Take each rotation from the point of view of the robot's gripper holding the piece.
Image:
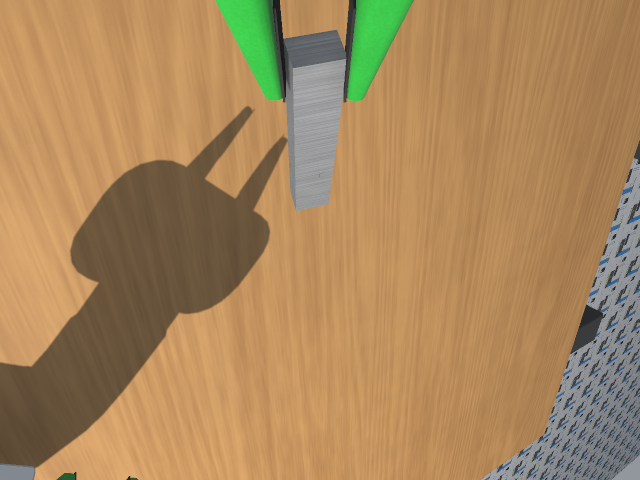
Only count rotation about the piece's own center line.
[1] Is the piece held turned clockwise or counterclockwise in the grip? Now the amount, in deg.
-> Counterclockwise, 15°

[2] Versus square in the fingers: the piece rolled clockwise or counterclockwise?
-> Counterclockwise
